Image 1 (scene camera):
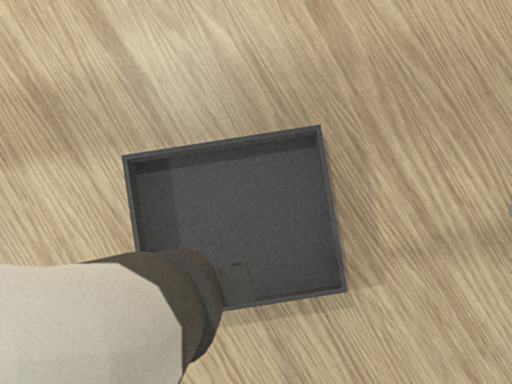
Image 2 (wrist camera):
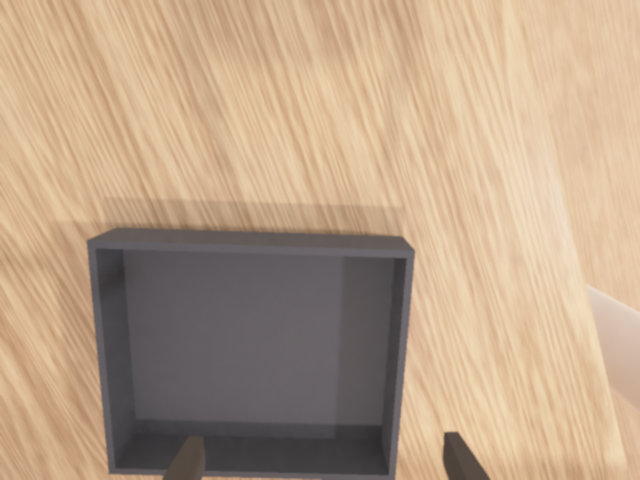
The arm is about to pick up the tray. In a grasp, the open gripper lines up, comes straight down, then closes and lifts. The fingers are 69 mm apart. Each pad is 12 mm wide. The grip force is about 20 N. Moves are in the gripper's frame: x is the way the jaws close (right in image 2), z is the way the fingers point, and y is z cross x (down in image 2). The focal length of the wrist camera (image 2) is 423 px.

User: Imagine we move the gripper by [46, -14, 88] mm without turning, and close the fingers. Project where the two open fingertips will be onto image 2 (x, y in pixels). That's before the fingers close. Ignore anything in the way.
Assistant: [344, 292] and [486, 290]

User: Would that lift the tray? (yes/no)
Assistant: no
